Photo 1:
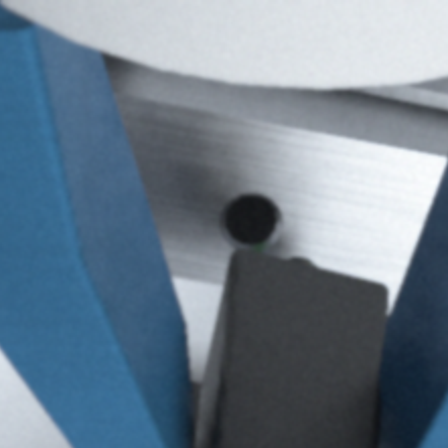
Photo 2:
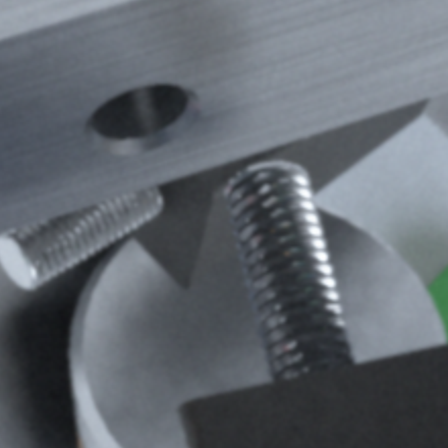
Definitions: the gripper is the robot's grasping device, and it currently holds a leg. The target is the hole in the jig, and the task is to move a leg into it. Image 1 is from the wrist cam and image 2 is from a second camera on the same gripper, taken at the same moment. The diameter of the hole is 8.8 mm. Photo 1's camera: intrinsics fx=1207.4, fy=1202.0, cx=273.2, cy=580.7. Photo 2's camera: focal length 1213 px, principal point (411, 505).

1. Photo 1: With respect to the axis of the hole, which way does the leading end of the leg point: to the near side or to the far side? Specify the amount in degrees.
far side, 4.8 degrees
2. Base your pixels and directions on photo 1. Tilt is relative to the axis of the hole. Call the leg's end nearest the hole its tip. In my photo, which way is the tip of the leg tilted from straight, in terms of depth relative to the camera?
Away from the camera
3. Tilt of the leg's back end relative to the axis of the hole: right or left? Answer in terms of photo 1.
left
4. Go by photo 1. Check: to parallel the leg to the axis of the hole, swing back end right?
yes
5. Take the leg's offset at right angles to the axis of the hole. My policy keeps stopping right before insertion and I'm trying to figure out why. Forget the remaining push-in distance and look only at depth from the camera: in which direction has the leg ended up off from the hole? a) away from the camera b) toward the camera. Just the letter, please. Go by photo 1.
a
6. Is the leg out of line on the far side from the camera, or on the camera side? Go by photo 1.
On the far side from the camera, 7 mm.
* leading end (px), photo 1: (298, 277)
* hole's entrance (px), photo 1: (251, 223)
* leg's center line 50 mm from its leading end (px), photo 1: (285, 428)
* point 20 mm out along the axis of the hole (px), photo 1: (256, 279)
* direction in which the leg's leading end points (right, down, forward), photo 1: [0.05, -0.60, 0.80]
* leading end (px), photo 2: (265, 183)
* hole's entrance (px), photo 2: (143, 120)
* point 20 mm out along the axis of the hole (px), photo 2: (219, 325)
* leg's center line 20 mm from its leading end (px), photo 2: (316, 385)
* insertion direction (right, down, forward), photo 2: [-0.36, -0.92, 0.16]
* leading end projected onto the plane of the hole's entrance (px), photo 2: (240, 118)
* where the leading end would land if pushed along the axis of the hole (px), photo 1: (295, 258)
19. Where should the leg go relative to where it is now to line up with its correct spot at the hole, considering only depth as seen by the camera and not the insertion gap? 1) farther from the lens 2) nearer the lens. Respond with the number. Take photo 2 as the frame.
2
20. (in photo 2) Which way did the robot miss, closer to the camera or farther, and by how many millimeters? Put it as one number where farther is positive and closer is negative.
+5 mm
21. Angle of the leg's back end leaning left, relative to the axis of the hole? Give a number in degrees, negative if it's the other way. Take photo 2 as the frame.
6.4
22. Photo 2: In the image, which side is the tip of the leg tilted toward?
Right
